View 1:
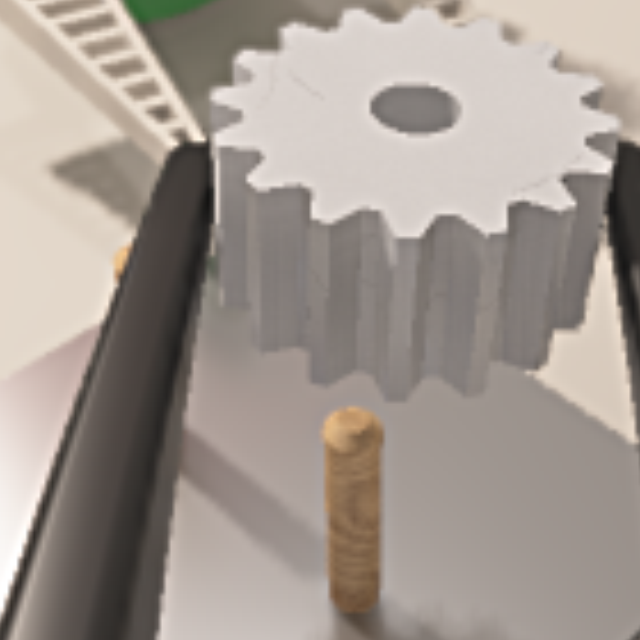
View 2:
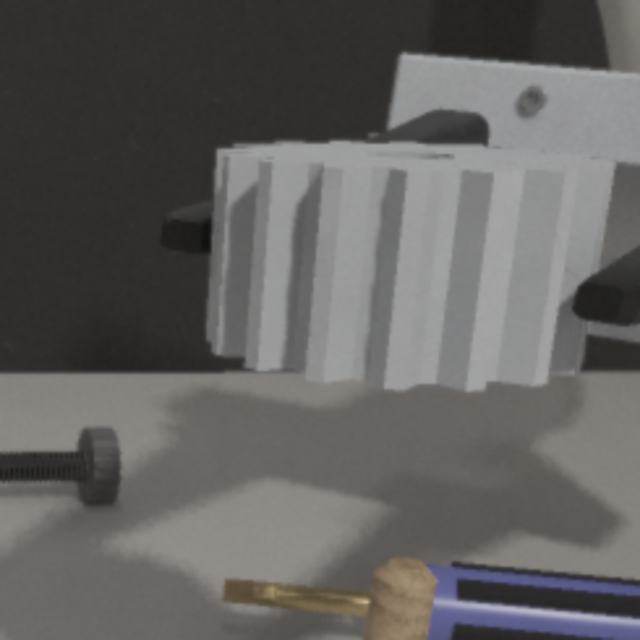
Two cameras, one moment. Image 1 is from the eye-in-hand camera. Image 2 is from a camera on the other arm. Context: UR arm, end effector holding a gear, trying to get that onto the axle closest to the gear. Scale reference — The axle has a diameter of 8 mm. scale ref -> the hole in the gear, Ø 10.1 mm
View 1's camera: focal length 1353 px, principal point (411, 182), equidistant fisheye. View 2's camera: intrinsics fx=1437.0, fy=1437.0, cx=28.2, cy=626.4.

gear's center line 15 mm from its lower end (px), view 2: (403, 223)
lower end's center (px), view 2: (389, 348)
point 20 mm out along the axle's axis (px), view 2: (432, 410)
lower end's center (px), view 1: (404, 266)
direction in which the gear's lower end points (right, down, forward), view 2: [-0.01, 0.92, 0.38]
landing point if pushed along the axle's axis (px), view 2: (359, 554)
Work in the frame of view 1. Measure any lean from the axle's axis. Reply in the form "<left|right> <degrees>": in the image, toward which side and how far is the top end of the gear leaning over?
right 2
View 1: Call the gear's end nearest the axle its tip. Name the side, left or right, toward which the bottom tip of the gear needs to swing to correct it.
right
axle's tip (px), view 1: (353, 420)
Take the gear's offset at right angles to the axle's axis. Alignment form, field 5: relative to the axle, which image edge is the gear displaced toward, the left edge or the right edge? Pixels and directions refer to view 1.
Right edge
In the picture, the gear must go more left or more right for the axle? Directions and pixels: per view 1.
More left
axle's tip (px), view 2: (407, 563)
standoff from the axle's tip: 26.8 mm
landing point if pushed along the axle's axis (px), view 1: (399, 417)
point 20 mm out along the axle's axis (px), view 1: (352, 311)
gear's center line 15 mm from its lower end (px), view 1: (411, 165)
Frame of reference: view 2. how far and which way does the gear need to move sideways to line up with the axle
6.1 mm right
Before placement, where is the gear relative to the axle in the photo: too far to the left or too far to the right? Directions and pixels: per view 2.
It's too far to the left.
